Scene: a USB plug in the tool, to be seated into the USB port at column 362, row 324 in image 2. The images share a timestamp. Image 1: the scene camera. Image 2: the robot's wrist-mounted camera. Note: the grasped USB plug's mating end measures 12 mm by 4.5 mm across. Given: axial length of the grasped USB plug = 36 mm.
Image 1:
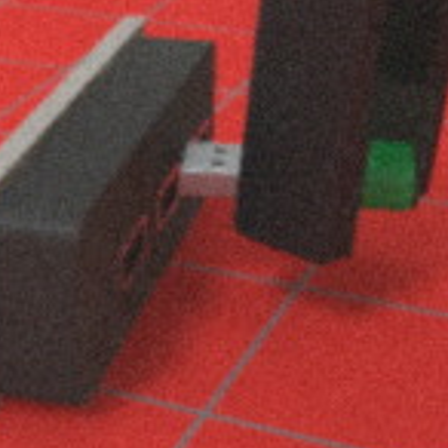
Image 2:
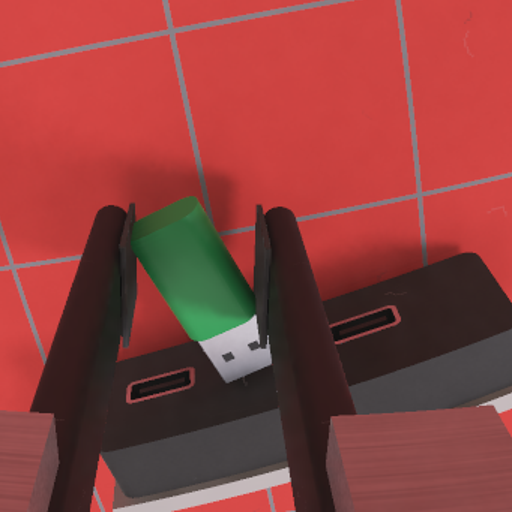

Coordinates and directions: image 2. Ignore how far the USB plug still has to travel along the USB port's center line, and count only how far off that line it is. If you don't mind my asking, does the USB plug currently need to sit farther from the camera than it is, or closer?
farther
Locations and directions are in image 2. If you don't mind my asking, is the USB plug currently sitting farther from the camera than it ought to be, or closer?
closer
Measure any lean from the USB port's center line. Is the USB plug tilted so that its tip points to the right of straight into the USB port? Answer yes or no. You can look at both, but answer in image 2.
yes
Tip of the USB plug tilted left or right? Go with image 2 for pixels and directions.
Right
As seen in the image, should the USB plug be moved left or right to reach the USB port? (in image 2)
Right
